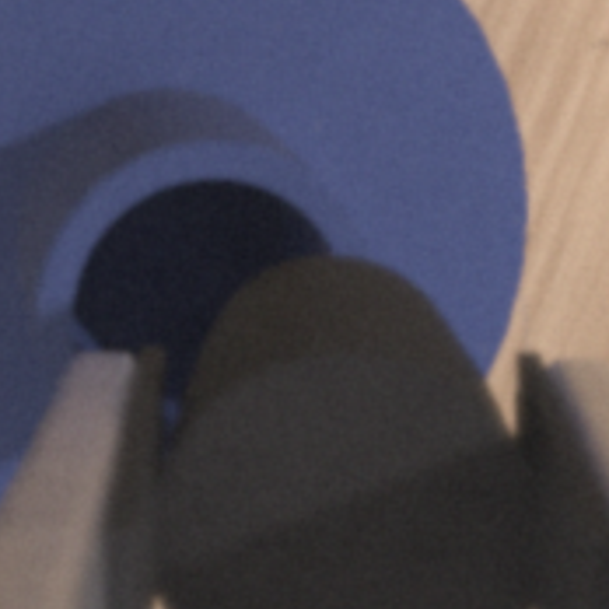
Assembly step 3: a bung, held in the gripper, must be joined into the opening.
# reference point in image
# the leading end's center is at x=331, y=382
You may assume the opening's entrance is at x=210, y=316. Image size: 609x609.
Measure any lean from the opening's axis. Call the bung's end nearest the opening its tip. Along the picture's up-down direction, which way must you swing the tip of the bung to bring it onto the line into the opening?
Downward
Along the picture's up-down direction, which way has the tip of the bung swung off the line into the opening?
Upward
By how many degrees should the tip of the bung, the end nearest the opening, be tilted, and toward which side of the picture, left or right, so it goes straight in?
9° to the left
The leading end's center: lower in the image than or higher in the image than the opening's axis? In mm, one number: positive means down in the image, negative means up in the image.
1
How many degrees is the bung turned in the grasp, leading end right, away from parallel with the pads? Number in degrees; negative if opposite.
0
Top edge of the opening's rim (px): x=210, y=178
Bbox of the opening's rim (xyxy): [72, 178, 346, 452]
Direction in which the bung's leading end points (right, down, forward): [0.02, -0.11, 0.99]
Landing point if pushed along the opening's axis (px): x=294, y=331
